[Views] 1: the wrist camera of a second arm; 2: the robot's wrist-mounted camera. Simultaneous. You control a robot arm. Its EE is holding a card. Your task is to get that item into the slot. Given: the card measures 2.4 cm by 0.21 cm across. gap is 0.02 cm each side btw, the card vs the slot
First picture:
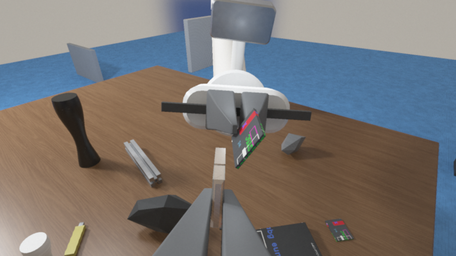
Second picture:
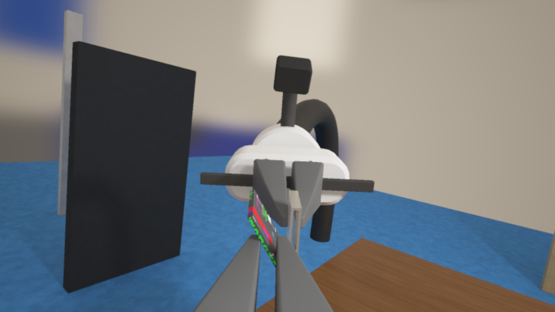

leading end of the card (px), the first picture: (250, 152)
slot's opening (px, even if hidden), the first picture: (219, 170)
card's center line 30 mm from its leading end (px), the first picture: (243, 125)
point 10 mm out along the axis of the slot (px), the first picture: (219, 159)
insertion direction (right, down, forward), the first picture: [0.00, 0.44, -0.90]
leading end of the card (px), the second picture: (264, 211)
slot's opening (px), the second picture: (294, 234)
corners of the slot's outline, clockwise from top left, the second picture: (293, 210), (298, 210), (295, 257), (290, 257)
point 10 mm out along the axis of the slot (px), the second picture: (296, 245)
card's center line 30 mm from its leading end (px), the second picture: (265, 242)
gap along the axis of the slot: 1 mm
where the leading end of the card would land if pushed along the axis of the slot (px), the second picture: (264, 211)
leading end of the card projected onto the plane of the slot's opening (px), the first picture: (250, 153)
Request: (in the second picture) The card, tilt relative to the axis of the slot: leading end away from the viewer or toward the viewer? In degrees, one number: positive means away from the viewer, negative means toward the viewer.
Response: 2
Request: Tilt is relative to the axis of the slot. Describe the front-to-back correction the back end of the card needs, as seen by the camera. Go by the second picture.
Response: Leaning away from the camera
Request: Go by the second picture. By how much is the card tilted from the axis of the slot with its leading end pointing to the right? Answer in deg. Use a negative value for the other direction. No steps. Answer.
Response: -3
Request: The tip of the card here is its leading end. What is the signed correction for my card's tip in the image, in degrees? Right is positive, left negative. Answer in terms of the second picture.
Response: 3°
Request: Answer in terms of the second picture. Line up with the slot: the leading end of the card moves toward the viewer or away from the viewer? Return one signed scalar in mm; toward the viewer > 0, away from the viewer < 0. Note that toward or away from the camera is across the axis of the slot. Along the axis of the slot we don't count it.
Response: -12
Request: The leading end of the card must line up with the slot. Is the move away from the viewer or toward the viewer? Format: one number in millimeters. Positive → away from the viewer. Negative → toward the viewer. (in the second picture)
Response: 12
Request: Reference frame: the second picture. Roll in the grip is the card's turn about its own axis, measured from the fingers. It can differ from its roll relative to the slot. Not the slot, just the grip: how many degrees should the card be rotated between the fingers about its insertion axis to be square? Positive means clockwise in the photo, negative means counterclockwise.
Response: 30°
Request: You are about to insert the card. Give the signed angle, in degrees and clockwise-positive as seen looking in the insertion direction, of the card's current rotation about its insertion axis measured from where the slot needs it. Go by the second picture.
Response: -30°
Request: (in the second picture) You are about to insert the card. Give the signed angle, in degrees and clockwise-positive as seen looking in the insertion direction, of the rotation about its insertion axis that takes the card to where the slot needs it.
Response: +30°
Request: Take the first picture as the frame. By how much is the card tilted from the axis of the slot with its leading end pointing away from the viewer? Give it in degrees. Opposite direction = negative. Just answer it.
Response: 2
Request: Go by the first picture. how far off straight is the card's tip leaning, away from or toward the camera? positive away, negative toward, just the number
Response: +2°
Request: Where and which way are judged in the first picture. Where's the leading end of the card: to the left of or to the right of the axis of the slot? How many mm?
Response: right, 16 mm
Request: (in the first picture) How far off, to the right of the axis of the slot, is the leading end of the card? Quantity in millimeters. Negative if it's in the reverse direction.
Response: 16
